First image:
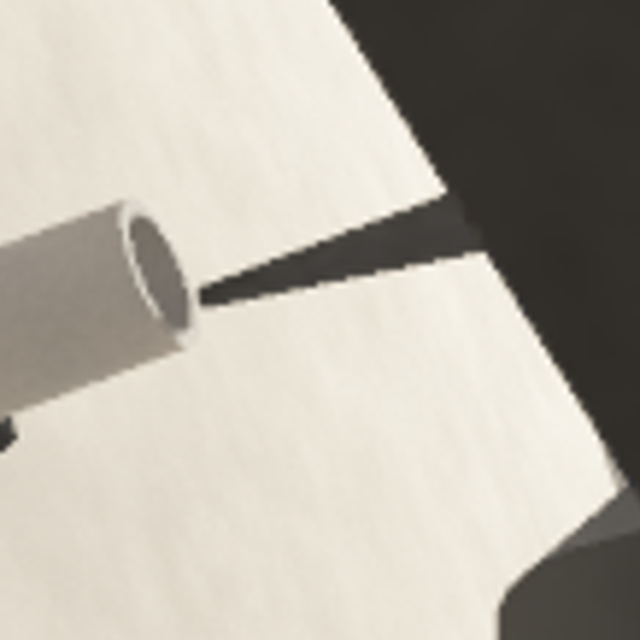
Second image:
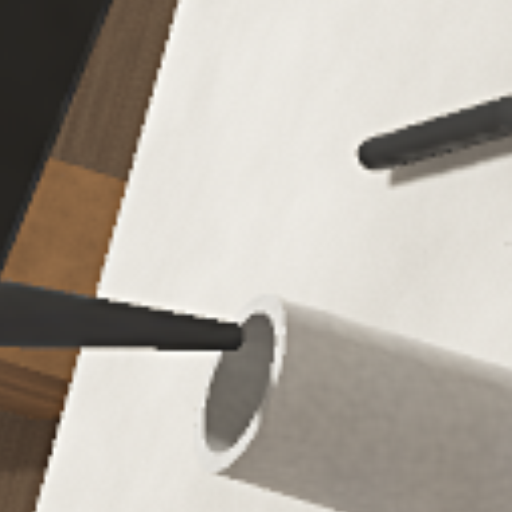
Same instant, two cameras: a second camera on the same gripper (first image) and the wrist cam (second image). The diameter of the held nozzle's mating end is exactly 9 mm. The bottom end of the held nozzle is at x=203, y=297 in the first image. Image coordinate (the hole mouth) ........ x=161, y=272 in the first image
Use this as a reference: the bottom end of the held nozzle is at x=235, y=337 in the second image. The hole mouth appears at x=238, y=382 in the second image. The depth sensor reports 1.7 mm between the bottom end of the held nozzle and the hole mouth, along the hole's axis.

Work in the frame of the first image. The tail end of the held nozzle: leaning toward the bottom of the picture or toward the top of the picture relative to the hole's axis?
down
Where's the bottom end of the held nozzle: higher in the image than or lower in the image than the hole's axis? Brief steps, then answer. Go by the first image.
Tip at x=203, y=297, hole at x=161, y=272
Gap along the axis ≈ 1.7 mm
Pushed straight in, it lands at x=181, y=306
Its miss has a component of 38.5 px toward the bottom of the picture
Scale that way ≈ 13.15 px/mm
Offset = 38.5 / 13.15 = 2.9 mm
Final answer: lower
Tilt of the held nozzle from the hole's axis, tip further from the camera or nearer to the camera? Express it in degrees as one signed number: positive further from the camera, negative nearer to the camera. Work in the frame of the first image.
16
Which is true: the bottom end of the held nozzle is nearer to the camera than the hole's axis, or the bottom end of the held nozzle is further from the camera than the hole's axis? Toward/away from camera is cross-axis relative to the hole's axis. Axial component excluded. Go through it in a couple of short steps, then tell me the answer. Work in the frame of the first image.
The first image: tip at x=203, y=297, hole at x=161, y=272
The second image: tip at x=235, y=337, hole at x=238, y=382
Let g be the gap along the axis, d the offset away from the first image's camera, and s the offset downward in the first image
s ≈ 2.9 mm
In the first image it looks 2.0 mm out along the axis: 0.96 g + 0.28 d = 2.0
In the second image it looks -2.8 mm across the axis (down is positive): -0.82 d - 0.58 s = -2.8
Solving: g = 1.7 mm, d = 1.4 mm
Final answer: further
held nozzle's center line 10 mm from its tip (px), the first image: x=323, y=263
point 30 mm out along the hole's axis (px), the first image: x=545, y=128
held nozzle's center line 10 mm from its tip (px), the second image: x=91, y=322
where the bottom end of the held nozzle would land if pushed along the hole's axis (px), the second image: x=261, y=345
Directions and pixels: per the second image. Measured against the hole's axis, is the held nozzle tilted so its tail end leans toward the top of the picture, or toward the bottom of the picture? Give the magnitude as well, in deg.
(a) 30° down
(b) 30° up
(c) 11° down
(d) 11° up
c
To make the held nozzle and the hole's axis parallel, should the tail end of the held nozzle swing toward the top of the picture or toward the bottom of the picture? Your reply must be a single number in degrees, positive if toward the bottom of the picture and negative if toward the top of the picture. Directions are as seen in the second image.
-11
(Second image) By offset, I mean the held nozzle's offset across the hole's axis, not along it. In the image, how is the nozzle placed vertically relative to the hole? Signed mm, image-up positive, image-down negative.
+2.8 mm
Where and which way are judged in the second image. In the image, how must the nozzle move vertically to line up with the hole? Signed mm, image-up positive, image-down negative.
-2.8 mm
